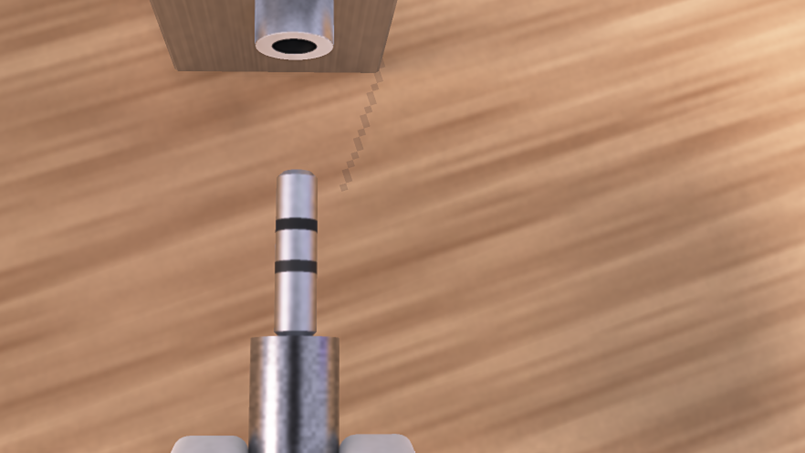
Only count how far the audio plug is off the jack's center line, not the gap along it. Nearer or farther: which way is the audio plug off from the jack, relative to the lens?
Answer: Nearer
